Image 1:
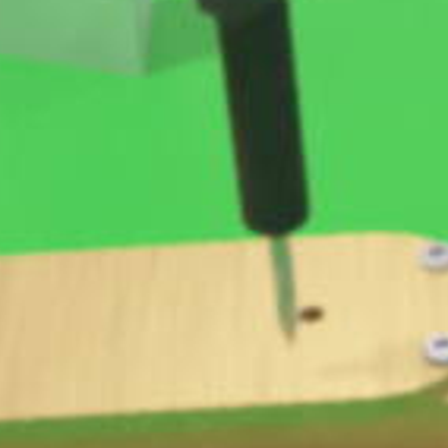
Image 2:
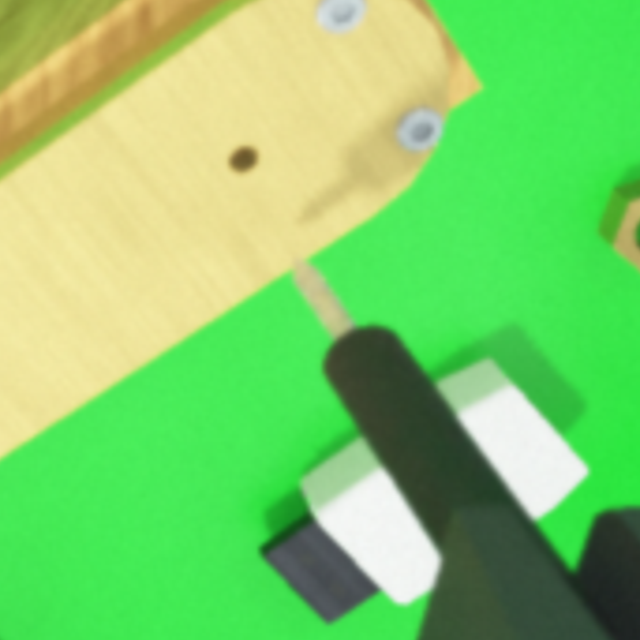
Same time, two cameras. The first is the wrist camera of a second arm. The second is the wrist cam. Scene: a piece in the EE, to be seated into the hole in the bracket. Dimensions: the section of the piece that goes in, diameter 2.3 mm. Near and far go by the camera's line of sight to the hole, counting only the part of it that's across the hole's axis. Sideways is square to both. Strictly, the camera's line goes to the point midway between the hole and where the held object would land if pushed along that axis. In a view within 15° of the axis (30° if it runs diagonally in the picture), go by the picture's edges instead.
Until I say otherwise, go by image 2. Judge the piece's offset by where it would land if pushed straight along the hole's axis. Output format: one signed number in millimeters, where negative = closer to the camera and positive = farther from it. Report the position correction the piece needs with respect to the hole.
-9.4
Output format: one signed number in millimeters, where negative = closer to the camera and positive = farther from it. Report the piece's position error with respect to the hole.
9.4
